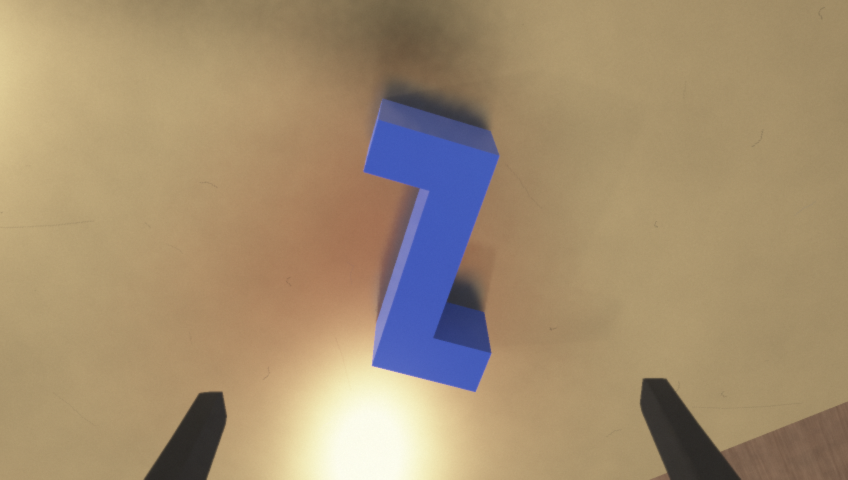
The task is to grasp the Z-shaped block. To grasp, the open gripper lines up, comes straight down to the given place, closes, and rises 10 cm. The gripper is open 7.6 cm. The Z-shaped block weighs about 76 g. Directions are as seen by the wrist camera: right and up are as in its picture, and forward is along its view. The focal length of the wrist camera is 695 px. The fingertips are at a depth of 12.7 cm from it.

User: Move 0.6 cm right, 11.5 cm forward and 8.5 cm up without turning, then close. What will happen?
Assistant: The fingers miss it, and close on air.

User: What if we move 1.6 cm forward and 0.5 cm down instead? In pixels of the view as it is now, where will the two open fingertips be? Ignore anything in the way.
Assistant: (247, 407) and (616, 395)

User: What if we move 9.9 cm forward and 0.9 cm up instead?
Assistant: (313, 303) and (546, 296)
